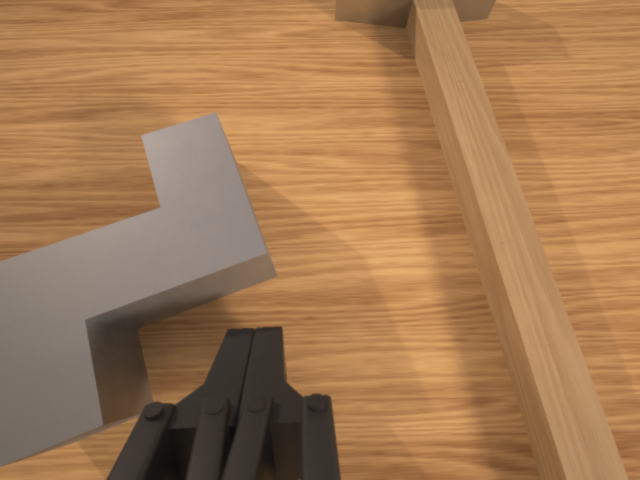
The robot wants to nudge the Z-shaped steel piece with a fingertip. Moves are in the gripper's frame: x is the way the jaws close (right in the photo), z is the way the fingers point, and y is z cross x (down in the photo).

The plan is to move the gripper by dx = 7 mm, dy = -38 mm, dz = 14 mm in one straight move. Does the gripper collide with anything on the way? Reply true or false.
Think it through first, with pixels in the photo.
Path of the gripper's tip: [258, 353] to [271, 239]
Height above the table: 13 mm to 29 mm
After 22 mm, a finger hits the Z-shaped steel piece at [235, 267].
Answer: true
